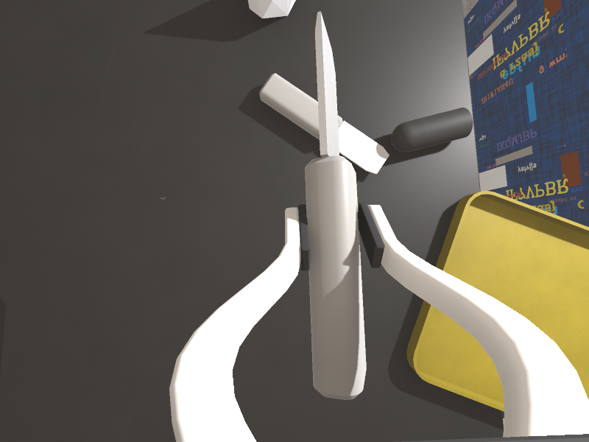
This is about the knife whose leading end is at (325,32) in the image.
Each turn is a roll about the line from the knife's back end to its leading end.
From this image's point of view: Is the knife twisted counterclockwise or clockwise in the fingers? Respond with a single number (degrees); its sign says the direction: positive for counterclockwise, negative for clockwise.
19
